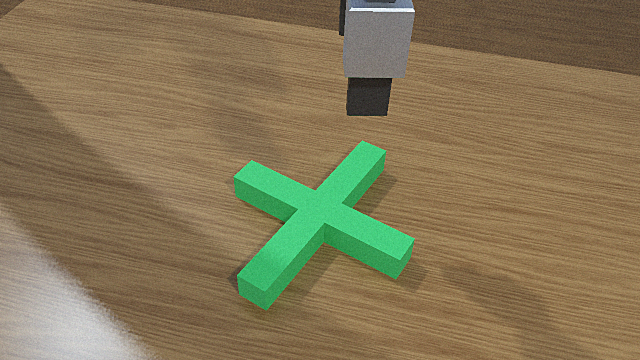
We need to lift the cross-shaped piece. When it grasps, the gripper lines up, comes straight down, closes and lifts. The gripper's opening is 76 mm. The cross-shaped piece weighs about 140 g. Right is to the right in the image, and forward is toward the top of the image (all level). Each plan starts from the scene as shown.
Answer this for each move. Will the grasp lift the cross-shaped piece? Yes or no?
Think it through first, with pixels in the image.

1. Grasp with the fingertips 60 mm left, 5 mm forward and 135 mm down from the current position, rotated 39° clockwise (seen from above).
Open fingertips: (233, 244) and (298, 186)
Their height above the table: 12 mm
Way in: clear.
The fingers overlap it by 10 mm from their tips.
Width at the pads: 28 mm
Once gripped, the pads press on it head-on.
Weight: about 140 g
Center of mass: (319, 216), 32 mm horizontally from the middle of where it's gripped
The pads can hold that.
Answer: Yes

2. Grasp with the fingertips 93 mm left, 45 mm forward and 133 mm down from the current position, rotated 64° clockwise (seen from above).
Open fingertips: (185, 189) and (273, 161)
Their height above the table: 14 mm
Way in: clear.
The fingers overlap it by 8 mm from their tips.
They meet a corner or a slope.
That's too steep for friction to hold.
Answer: No

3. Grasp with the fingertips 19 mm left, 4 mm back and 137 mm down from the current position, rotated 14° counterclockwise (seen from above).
Open fingertips: (308, 191) and (335, 265)
Their height above the table: 10 mm
Way in: a finger hits the cross-shaped piece at (296, 182).
Answer: No

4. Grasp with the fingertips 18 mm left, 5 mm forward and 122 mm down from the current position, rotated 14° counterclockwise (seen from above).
Open fingertips: (310, 169) and (337, 241)
Their height above the table: 25 mm
Way in: clear.
Between the pads: nothing. They close 2 mm short of it.
Answer: No

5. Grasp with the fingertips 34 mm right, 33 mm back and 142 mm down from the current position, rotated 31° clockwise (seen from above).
Open fingertips: (370, 299) and (414, 228)
Their height above the table: 5 mm
Way in: clear.
The fingers overlap it by 18 mm from their tips.
Width at the pads: 24 mm
Once gripped, the pads press on it head-on.
Weight: about 140 g
Center of mass: (319, 216), 67 mm horizontally from the middle of where it's gripped
The pads can hold that.
Answer: Yes

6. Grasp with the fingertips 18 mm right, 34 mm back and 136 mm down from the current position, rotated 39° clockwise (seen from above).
Open fingertips: (341, 291) and (399, 225)
Their height above the table: 11 mm
Way in: clear.
The fingers overlap it by 12 mm from their tips.
Width at the pads: 24 mm
Once gripped, the pads press on it head-on.
Weight: about 140 g
Center of mass: (319, 216), 53 mm horizontally from the middle of where it's gripped
The pads can hold that.
Answer: Yes
